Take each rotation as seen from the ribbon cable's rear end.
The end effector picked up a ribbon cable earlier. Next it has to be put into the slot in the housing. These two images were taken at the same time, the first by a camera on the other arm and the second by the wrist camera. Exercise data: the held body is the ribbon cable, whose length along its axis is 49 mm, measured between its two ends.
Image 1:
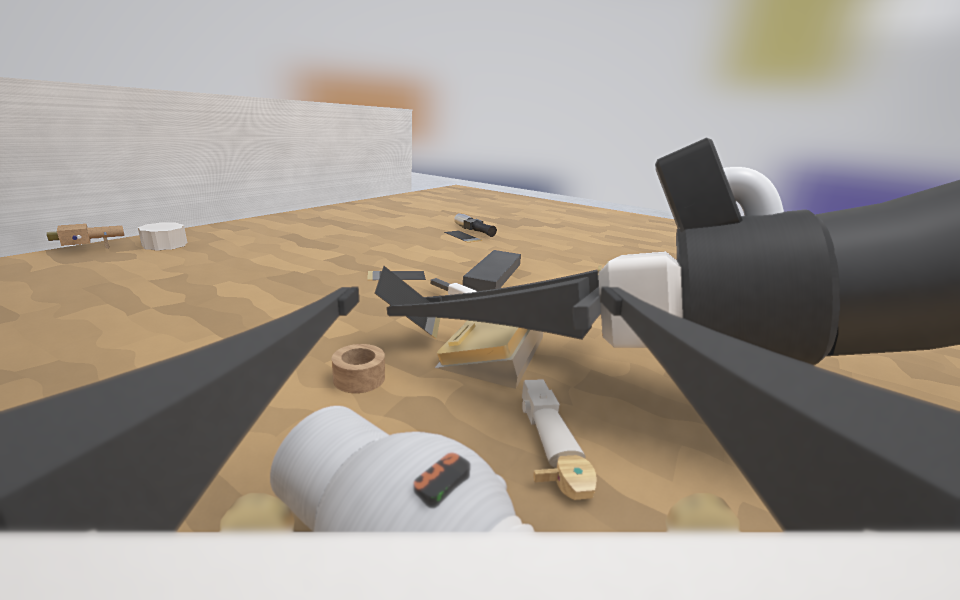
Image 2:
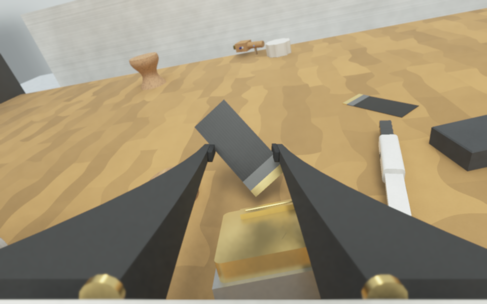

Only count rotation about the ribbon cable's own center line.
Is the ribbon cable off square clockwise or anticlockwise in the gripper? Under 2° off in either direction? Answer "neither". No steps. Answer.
Clockwise
